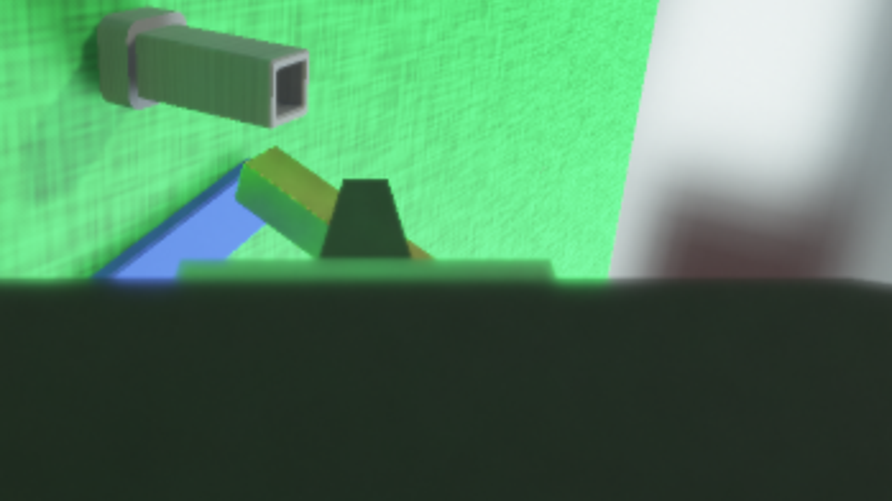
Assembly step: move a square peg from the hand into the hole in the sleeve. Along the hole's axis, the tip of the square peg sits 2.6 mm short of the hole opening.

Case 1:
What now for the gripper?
Swing the square peg's back end 20 deg toward the top of the picture and 6 deg to the near side, pivoting on its tip. Twist it 8 deg clockwise, as seen from its back end. Move the square peg 13.4 mm toward the top of the picture and 9.4 mm to the far side. Then push it straight in.
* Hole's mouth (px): (291, 89)
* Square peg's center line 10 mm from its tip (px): (305, 208)
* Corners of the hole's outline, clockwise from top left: (278, 69), (305, 60), (303, 107), (277, 117)
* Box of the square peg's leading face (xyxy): [234, 146, 271, 196]
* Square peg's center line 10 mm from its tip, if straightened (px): (310, 186)
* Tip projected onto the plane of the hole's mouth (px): (238, 167)
